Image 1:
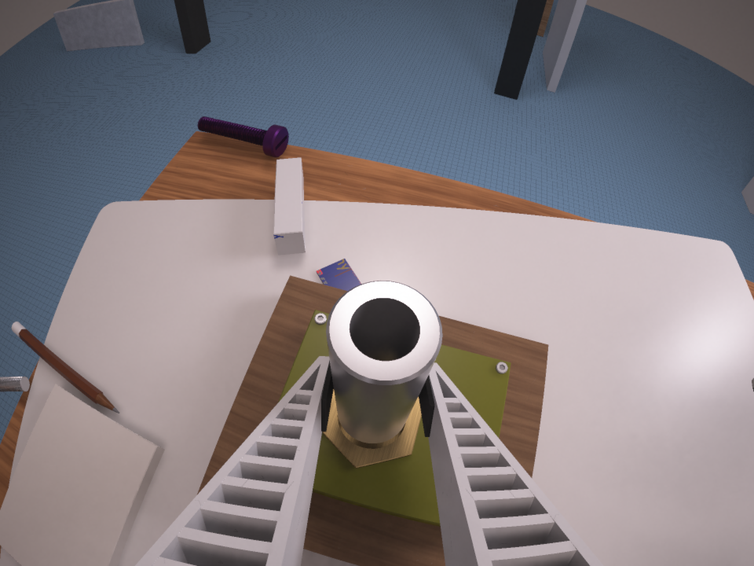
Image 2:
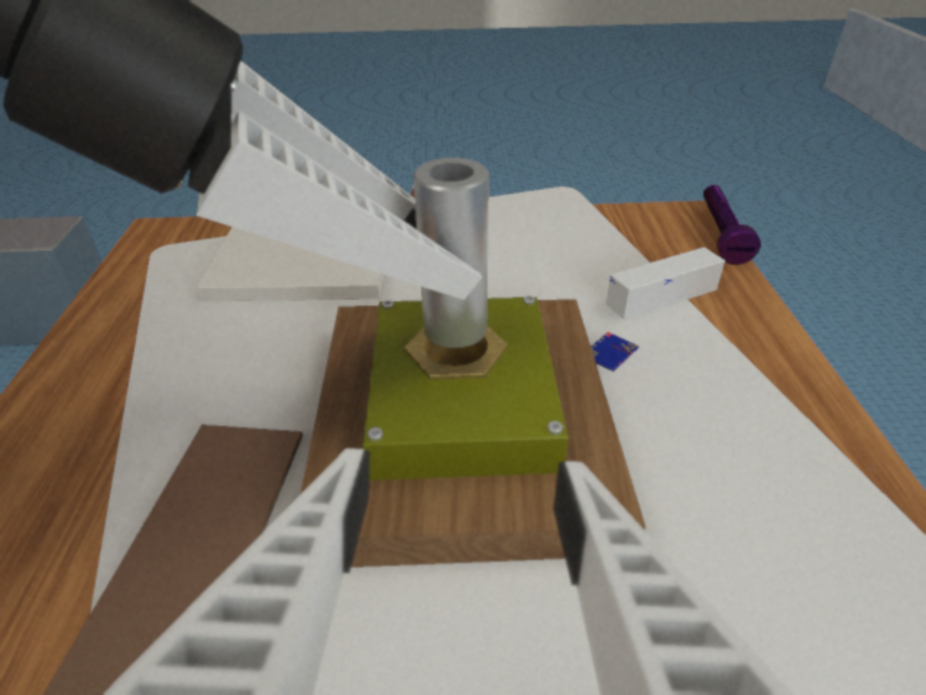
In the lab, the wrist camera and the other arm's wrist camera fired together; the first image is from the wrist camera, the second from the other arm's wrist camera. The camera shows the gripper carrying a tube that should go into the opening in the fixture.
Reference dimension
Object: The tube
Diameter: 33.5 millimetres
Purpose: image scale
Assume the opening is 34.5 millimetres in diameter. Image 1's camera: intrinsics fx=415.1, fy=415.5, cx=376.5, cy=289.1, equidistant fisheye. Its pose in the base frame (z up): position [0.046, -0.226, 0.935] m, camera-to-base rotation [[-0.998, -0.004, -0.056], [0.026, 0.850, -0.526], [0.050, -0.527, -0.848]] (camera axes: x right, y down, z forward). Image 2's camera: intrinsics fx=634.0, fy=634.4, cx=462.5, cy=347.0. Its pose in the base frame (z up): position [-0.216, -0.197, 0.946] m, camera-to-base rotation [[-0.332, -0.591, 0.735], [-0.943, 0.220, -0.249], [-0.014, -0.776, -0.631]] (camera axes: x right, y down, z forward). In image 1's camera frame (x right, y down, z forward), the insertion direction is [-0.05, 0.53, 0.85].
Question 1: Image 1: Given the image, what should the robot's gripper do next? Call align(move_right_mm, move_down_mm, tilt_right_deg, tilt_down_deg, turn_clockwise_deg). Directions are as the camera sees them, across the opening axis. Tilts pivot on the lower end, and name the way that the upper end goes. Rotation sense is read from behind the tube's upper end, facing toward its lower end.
align(0.2, 0.0, 0, 0, 0)
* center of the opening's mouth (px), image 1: (372, 415)
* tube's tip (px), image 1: (372, 409)
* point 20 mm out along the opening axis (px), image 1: (373, 404)
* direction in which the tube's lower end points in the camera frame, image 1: [-0.05, 0.53, 0.85]
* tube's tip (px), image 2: (455, 327)
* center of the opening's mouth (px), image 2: (455, 345)
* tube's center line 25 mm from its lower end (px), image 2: (454, 288)
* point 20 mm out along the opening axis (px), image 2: (455, 315)
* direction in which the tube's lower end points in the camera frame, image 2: [0.01, 0.78, 0.63]
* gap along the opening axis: 12 mm
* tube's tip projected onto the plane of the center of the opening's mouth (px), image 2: (455, 344)
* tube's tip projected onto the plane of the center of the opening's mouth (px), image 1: (371, 415)
